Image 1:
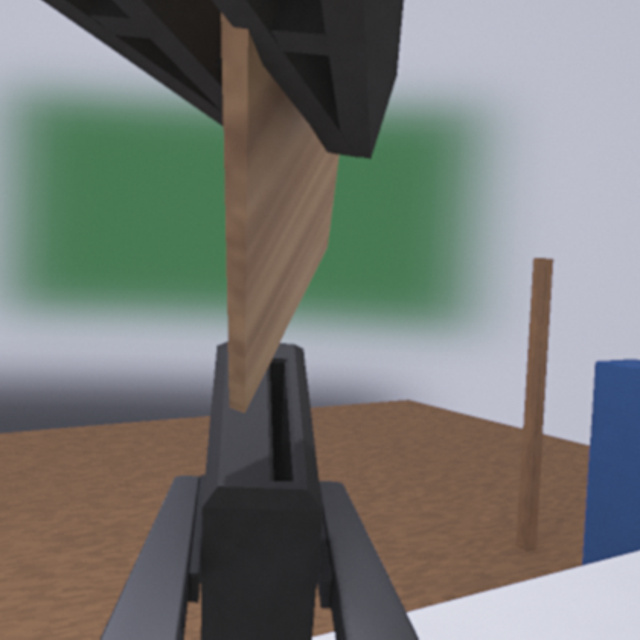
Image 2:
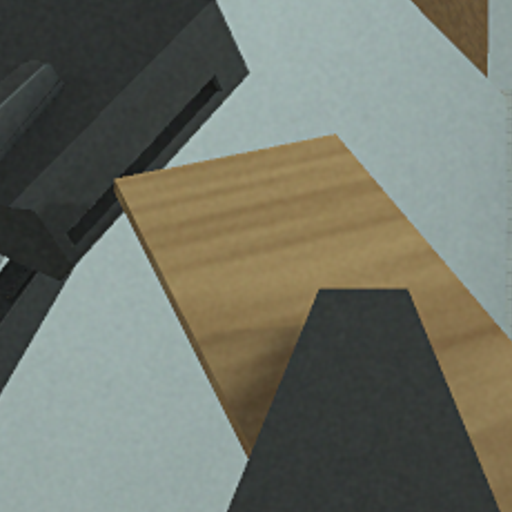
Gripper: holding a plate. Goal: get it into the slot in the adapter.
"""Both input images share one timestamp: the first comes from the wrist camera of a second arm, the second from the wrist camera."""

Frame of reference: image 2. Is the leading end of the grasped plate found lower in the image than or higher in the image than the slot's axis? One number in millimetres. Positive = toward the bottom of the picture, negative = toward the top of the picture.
-3.3

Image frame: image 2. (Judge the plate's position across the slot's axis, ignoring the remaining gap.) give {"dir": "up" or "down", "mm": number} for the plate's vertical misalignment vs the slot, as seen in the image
{"dir": "up", "mm": 3.3}

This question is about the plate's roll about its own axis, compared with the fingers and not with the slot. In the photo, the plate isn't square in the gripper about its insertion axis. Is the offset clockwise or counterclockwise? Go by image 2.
Counterclockwise

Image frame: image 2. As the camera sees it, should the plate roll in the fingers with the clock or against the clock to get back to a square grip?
with the clock

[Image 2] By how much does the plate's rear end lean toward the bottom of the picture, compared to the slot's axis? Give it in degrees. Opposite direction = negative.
23

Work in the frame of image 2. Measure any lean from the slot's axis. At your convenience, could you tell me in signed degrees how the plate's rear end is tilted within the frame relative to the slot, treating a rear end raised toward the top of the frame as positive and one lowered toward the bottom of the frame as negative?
-23°

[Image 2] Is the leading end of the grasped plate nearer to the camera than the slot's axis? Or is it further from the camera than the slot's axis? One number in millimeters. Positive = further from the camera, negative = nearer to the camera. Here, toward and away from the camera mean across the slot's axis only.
1.8

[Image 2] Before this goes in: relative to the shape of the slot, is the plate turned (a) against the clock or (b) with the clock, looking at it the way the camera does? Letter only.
b

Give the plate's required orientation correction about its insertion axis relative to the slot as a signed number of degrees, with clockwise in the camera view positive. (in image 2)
-23°

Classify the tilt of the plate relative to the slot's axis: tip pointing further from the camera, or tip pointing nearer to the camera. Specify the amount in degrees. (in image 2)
further, 18 deg

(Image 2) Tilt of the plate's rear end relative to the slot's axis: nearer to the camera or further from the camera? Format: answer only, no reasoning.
nearer
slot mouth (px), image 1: (280,412)
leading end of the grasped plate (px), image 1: (281,322)
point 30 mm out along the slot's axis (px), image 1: (289,246)
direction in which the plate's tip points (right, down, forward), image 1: [0.02, 0.62, 0.79]
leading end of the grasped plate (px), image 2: (229,161)
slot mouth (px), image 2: (148,159)
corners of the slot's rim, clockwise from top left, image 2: (213,78), (220,91), (77,247), (68,234)
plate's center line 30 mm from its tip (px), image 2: (304,273)
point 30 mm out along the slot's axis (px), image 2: (287,203)
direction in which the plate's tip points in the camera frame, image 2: [-0.43, -0.47, 0.77]
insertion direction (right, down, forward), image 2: [-0.79, -0.18, 0.58]
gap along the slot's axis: 15.1 mm
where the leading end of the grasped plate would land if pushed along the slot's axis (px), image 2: (162,141)
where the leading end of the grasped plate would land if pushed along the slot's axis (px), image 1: (277,400)
